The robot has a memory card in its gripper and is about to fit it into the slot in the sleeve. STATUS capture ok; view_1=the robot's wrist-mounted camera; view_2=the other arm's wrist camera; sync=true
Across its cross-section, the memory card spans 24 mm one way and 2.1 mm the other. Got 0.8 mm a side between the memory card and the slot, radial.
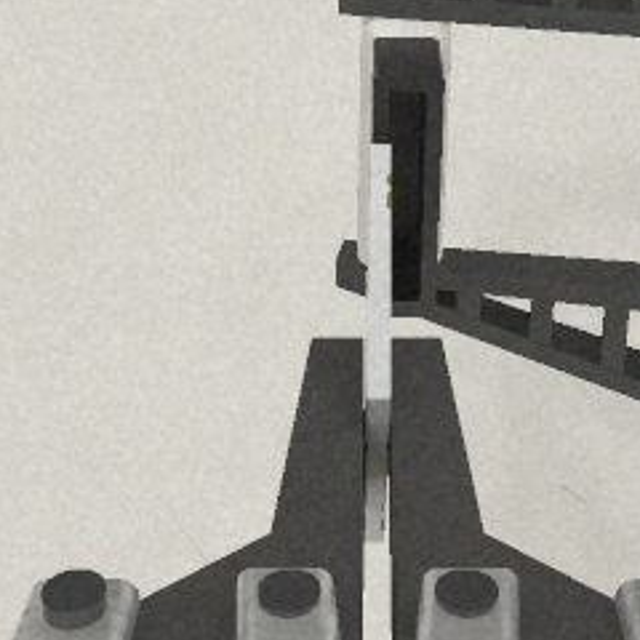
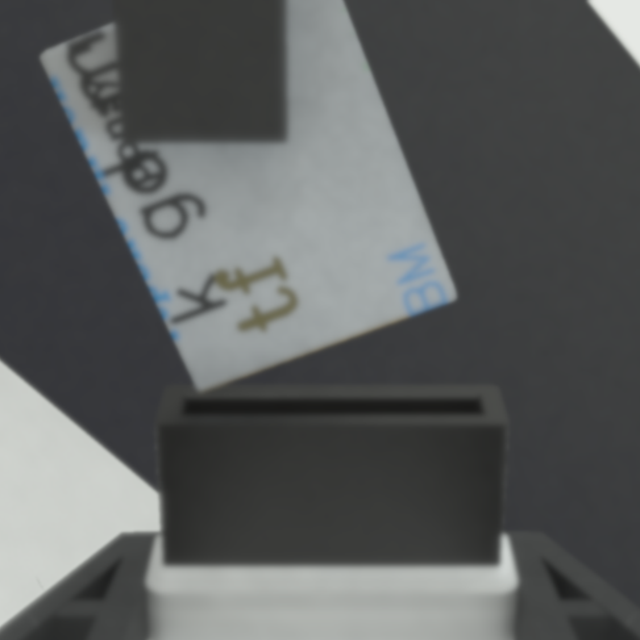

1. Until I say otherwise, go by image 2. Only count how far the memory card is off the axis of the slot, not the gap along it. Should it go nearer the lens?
Yes

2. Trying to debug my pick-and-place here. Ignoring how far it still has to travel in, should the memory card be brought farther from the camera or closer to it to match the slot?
Closer

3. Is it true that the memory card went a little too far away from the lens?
Yes

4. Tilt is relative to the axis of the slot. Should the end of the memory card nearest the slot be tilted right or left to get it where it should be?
left
